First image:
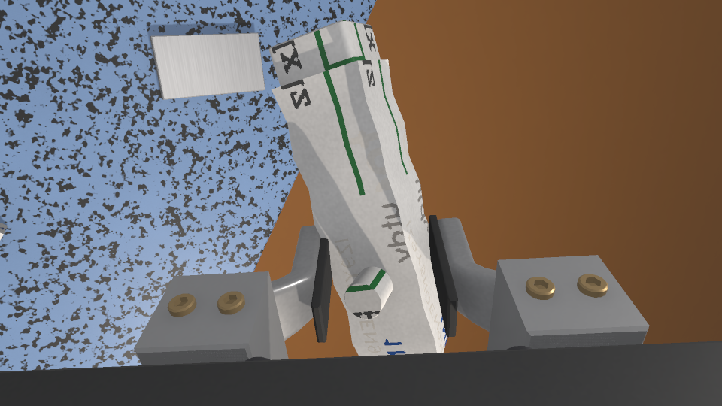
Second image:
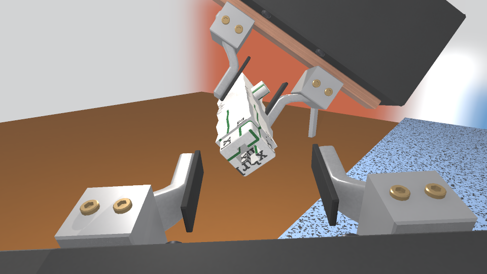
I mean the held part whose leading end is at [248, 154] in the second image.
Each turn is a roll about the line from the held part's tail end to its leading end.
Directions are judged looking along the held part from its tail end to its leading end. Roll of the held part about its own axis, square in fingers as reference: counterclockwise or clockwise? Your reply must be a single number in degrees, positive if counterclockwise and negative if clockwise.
19
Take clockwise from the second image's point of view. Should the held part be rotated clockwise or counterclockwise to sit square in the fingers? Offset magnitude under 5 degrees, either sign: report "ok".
counterclockwise
